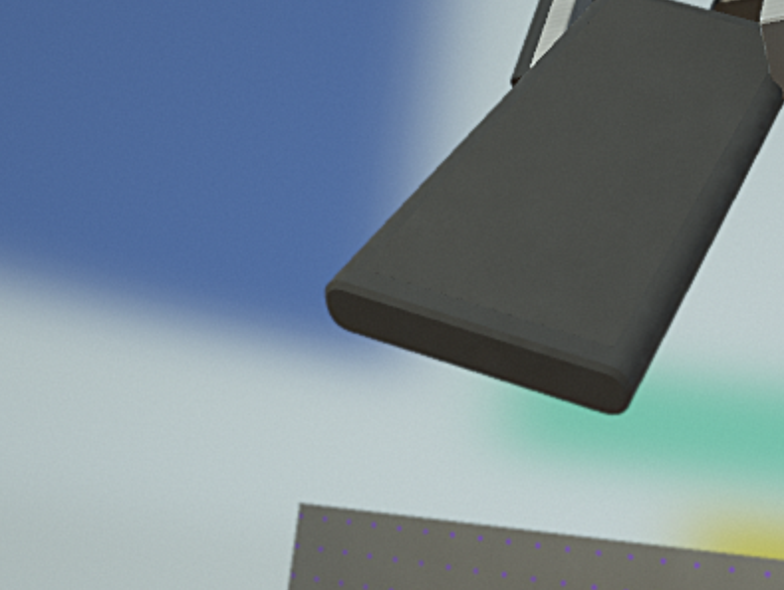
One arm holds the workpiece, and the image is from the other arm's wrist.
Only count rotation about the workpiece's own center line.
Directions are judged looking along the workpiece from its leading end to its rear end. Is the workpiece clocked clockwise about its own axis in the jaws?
yes
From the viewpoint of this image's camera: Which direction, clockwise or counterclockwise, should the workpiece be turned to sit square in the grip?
counterclockwise
